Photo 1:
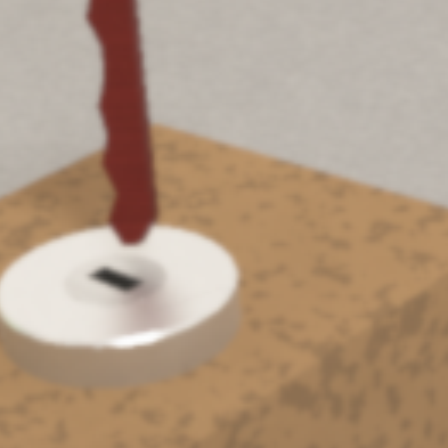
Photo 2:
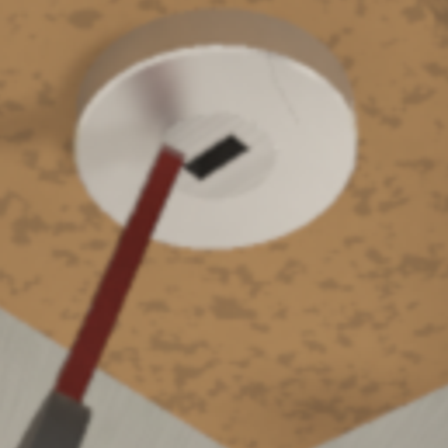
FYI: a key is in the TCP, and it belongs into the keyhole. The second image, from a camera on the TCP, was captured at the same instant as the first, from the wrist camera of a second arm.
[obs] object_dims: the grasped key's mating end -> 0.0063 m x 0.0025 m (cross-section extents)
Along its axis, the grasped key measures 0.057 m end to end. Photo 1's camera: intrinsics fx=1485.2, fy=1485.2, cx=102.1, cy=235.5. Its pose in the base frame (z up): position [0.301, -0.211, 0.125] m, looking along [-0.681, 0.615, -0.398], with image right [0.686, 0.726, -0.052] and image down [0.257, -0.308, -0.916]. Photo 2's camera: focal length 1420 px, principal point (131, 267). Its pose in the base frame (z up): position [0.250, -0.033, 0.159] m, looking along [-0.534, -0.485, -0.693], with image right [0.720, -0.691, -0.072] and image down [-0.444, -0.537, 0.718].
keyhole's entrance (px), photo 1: (115, 279)
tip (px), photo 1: (133, 244)
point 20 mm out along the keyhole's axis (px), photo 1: (96, 123)
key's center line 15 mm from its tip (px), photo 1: (120, 120)
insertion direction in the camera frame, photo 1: [0.11, 0.89, 0.45]
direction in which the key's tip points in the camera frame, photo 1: [0.11, 0.98, 0.16]
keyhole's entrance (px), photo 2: (215, 157)
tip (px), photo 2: (171, 154)
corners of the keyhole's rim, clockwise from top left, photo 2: (179, 165), (231, 132), (251, 148), (200, 181)
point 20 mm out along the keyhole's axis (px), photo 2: (220, 310)
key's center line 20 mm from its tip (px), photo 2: (106, 302)
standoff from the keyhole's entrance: 2 mm
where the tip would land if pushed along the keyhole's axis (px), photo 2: (171, 139)
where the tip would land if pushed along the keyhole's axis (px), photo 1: (135, 259)

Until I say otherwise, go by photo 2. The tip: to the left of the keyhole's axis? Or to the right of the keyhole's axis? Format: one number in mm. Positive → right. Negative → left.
-4

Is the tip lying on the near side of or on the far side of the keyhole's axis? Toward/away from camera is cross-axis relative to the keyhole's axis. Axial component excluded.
near side

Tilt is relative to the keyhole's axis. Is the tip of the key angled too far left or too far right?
Too far right

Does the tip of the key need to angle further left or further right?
Further left

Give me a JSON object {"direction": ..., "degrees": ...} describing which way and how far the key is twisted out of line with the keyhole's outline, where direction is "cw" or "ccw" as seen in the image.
{"direction": "ccw", "degrees": 26}

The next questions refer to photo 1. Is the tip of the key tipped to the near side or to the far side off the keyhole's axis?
near side

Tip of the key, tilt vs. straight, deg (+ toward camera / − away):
17°
